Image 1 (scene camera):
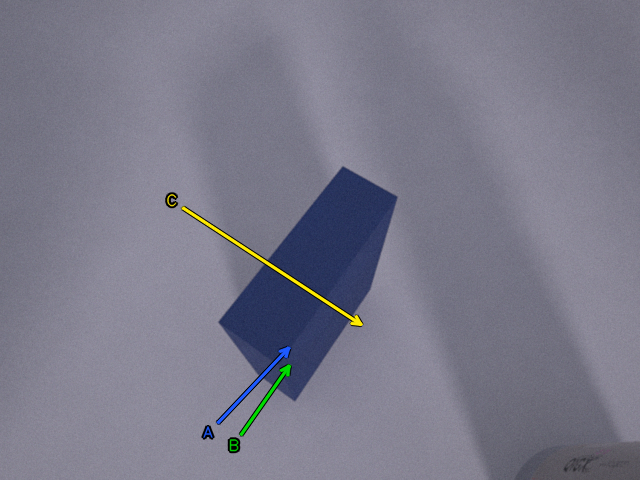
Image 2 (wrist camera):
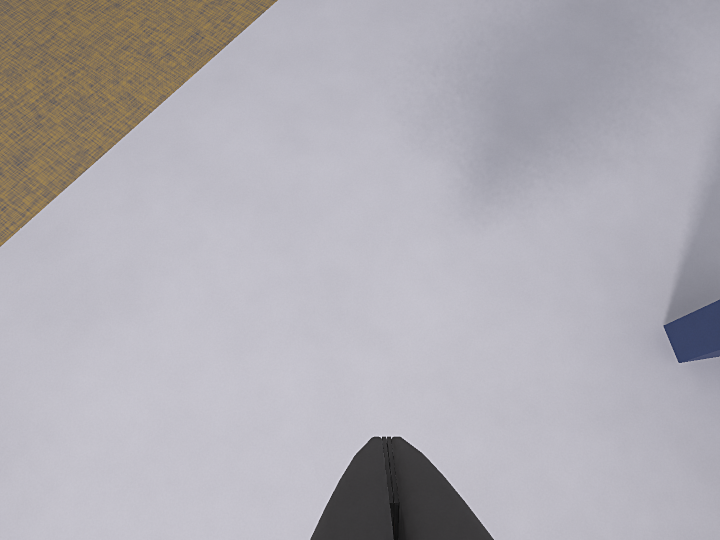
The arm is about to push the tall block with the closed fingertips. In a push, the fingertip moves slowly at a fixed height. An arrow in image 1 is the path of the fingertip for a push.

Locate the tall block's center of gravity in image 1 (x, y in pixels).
[315, 301]
